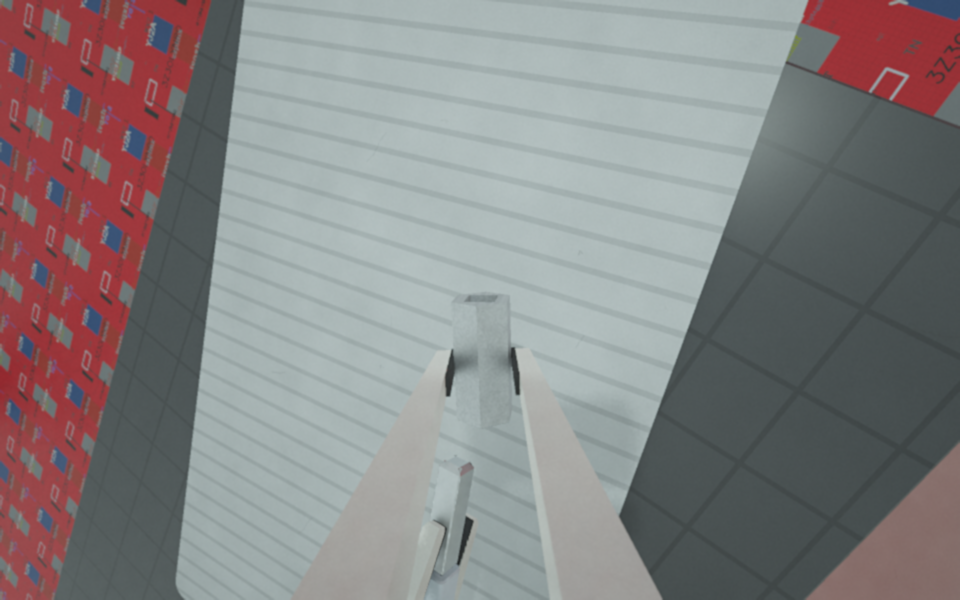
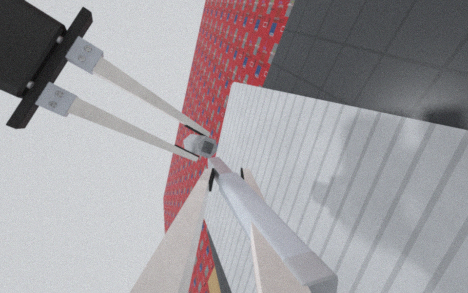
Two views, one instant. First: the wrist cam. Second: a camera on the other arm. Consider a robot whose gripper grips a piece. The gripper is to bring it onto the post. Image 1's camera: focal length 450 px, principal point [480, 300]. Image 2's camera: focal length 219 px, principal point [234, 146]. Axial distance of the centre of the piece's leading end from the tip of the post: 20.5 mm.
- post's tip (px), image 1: [457, 461]
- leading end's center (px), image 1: [485, 414]
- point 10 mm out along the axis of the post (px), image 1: [462, 435]
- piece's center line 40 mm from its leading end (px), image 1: [481, 300]
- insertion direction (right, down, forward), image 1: [-0.17, 0.98, 0.13]
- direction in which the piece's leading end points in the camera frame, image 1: [0.03, 0.97, 0.23]
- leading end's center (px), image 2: [207, 147]
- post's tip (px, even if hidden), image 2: [213, 162]
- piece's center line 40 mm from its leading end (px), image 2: [192, 143]
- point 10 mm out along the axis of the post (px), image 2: [210, 158]
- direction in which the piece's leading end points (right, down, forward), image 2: [0.50, 0.10, -0.86]
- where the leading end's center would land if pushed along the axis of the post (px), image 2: [213, 153]
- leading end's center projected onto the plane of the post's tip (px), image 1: [474, 469]
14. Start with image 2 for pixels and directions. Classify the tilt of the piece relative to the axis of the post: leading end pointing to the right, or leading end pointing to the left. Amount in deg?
right, 12°
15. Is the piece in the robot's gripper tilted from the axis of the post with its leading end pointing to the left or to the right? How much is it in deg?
right, 12°
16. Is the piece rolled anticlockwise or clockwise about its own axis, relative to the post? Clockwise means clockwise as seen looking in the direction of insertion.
anticlockwise
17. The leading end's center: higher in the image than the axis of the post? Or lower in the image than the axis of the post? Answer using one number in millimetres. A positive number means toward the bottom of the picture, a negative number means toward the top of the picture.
-7.3
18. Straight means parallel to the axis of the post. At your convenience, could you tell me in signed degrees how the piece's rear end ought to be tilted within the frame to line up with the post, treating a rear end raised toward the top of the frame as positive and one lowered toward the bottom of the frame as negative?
+7°
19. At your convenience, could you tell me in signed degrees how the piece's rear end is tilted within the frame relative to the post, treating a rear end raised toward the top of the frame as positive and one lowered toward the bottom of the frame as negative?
-7°
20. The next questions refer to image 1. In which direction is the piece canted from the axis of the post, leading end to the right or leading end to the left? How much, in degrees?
right, 11°
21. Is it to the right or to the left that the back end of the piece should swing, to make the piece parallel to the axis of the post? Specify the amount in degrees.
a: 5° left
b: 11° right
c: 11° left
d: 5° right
b
